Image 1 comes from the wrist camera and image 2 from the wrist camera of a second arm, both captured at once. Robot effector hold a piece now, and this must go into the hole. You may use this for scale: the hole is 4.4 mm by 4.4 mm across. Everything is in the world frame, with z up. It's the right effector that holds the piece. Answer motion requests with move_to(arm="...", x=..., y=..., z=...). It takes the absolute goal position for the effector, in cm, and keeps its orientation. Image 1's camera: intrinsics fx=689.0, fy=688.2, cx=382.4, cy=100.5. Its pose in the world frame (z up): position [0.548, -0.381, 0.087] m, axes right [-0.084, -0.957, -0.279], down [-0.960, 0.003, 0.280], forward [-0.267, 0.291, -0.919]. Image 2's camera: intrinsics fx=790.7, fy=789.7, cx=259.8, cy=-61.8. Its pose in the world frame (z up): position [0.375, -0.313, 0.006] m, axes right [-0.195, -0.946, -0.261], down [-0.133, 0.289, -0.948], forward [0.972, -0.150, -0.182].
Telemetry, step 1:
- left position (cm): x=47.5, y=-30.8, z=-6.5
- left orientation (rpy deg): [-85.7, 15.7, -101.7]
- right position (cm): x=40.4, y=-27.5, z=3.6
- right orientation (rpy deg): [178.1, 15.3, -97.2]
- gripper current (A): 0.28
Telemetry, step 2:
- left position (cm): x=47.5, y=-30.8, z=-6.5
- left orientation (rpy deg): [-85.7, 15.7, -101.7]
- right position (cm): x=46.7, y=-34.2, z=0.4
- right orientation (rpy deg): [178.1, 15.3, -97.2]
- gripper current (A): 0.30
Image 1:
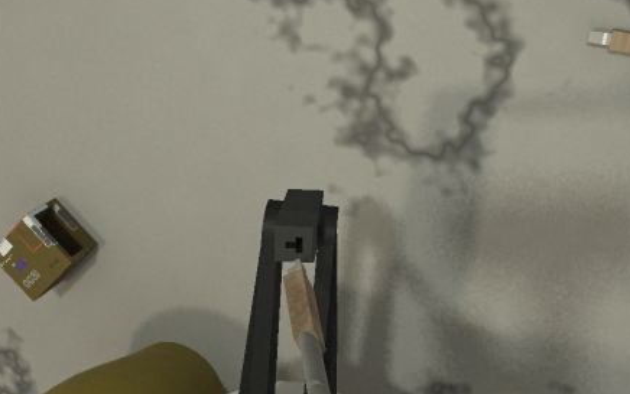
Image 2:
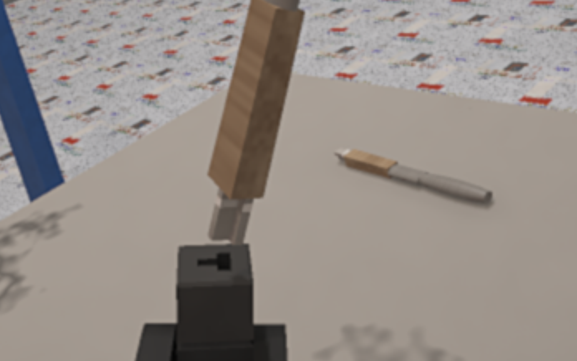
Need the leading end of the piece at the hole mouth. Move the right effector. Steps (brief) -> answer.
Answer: Now at x=46.7, y=-34.2, z=0.4
Move by x=0.3, y=0.2, z=-0.5
x: 46.7 + 0.3 = 47.0
y: -34.2 + 0.2 = -34.0
z: 0.4 - 0.5 = -0.1
Answer: move_to(arm="right", x=47.0, y=-34.0, z=-0.1)
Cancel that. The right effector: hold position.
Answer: move_to(arm="right", x=46.7, y=-34.2, z=0.4)
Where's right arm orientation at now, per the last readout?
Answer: [178.1, 15.3, -97.2]
